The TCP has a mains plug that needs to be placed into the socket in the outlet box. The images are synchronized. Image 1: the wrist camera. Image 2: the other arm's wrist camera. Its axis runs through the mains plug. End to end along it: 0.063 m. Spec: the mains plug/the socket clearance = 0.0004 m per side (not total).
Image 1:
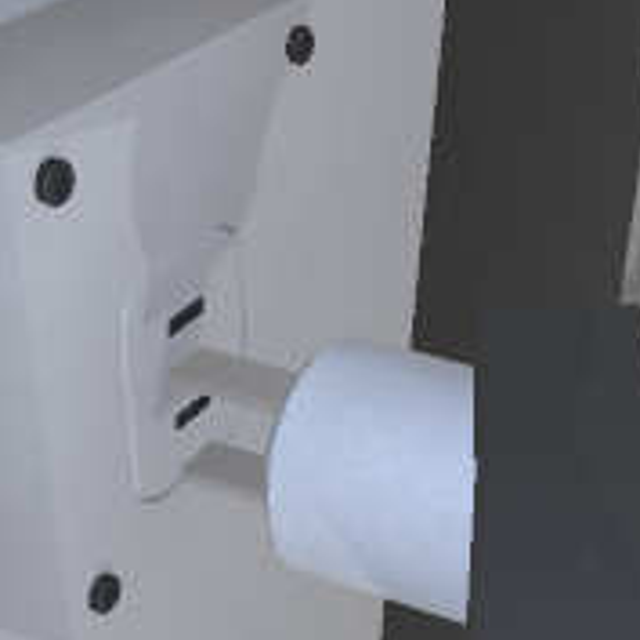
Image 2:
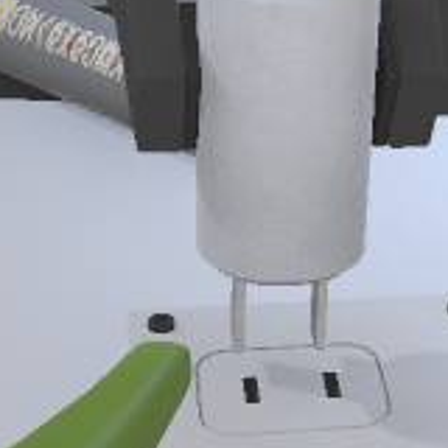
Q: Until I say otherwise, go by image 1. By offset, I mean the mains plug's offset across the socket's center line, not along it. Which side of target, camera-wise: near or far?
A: Near.
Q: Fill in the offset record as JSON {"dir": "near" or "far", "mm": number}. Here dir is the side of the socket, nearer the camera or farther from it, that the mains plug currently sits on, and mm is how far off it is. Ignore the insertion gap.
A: {"dir": "near", "mm": 4.3}
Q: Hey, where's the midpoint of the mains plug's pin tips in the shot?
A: (188, 412)
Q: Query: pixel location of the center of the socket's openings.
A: (189, 364)
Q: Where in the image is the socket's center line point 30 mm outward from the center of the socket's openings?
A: (419, 433)
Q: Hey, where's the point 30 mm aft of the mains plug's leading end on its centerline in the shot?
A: (426, 482)
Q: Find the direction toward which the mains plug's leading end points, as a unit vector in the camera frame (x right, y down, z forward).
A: [-0.90, -0.24, 0.36]
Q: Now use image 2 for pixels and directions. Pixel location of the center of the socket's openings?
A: (291, 387)
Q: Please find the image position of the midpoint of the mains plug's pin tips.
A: (277, 342)
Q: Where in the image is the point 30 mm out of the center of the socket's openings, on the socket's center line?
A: (292, 220)
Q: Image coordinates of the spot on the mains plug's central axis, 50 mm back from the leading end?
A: (287, 49)
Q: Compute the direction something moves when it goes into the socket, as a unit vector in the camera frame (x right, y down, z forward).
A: [-0.05, 0.85, 0.53]
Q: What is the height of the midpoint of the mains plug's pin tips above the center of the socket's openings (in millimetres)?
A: 4.3 mm
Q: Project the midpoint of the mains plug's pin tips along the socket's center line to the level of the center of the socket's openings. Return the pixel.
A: (277, 364)
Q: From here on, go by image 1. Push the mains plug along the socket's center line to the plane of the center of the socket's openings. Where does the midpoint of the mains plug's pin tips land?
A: (156, 403)
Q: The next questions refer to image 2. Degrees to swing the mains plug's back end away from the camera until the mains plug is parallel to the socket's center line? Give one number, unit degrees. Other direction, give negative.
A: -0.7
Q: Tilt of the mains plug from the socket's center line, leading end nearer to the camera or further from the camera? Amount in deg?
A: nearer, 0.7°
